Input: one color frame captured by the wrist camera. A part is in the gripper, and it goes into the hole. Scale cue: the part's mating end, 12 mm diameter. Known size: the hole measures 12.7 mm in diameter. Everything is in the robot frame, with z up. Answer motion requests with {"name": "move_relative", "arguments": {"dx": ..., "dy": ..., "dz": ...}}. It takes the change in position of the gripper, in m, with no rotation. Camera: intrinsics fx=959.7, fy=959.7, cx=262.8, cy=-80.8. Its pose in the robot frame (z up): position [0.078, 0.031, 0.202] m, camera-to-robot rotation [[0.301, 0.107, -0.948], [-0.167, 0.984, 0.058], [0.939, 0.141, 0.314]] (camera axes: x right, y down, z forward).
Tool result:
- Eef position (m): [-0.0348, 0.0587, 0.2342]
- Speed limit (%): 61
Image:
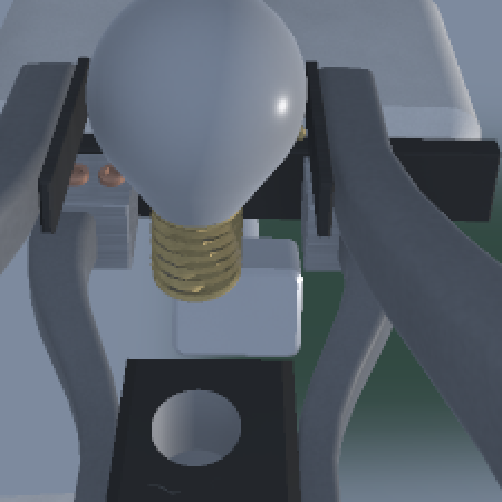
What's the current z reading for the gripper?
0.2342 m
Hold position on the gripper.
{"name": "move_relative", "arguments": {"dx": 0.0000, "dy": 0.0000, "dz": 0.0000}}
